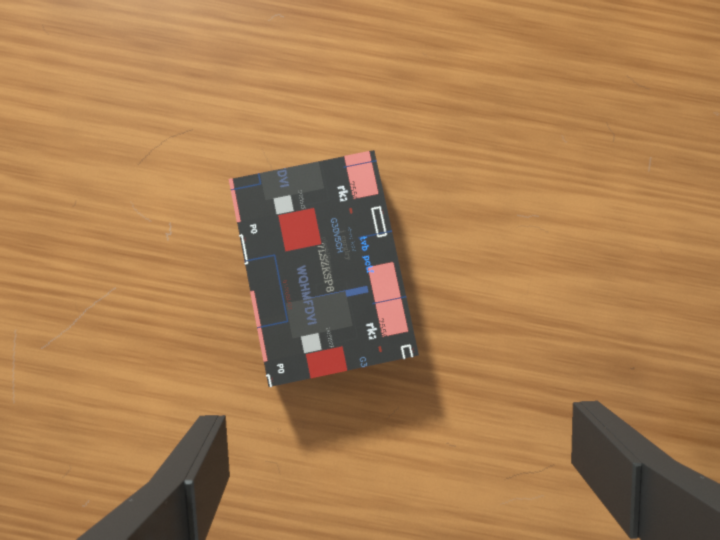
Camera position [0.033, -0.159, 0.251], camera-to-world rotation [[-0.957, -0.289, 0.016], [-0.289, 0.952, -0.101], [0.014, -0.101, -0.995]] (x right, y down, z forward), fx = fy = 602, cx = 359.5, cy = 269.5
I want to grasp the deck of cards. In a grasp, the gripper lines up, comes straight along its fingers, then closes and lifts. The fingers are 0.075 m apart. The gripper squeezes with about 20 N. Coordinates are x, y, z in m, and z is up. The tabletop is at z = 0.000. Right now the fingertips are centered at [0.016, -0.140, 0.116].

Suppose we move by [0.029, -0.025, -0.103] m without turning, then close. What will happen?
It's held firmly, and lifts cleanly.
